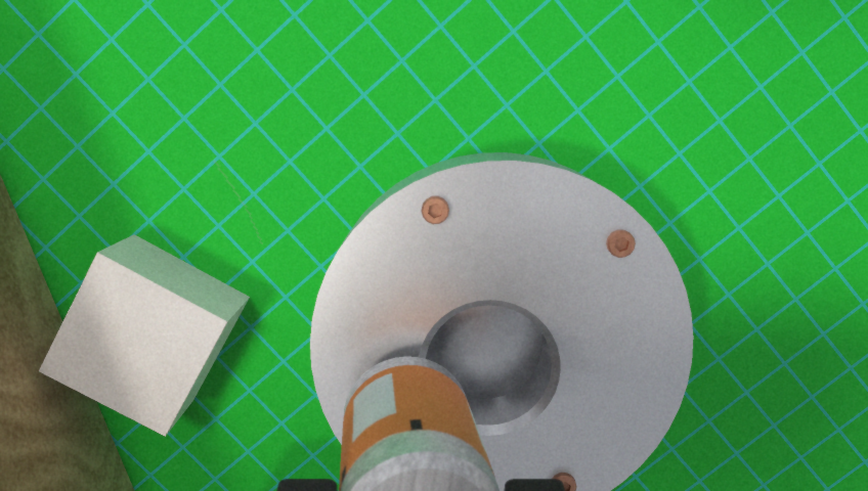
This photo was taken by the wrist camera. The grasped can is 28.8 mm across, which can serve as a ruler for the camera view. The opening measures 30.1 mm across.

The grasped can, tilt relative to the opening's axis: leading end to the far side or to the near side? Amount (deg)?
1.1 degrees to the far side
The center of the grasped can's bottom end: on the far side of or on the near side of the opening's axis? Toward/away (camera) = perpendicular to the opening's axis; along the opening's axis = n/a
far side
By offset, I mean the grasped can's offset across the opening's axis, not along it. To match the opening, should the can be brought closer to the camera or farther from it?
Closer
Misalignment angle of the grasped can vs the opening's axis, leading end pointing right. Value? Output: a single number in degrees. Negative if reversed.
-5.4
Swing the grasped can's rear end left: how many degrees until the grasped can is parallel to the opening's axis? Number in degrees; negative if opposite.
5.4
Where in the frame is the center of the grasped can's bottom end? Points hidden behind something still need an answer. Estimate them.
(406, 413)
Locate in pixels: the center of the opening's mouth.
(488, 369)
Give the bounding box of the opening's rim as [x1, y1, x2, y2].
[425, 307, 552, 428]
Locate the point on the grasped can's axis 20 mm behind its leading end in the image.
(411, 450)
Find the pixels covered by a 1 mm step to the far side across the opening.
4.0
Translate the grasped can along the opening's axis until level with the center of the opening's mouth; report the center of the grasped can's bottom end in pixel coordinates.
(406, 405)
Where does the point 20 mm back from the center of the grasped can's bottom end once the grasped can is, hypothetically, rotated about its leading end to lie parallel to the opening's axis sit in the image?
(402, 452)
